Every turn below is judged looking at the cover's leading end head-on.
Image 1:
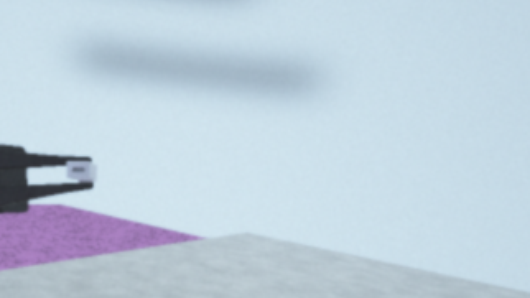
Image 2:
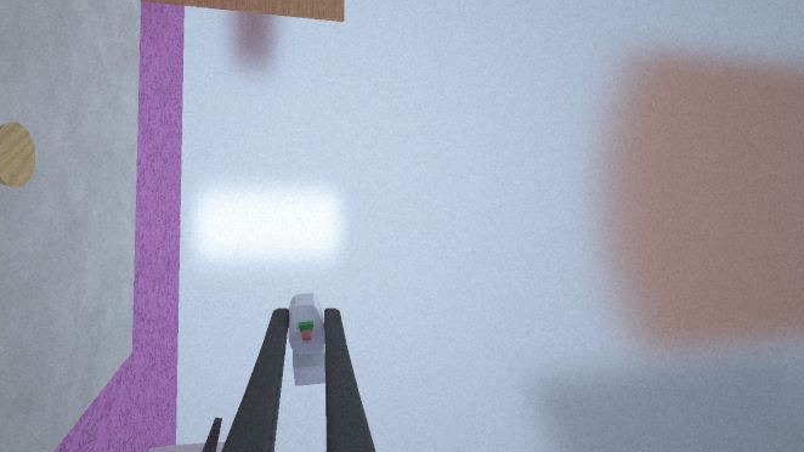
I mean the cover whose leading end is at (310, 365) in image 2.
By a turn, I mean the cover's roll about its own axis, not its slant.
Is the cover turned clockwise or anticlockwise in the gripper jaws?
Clockwise
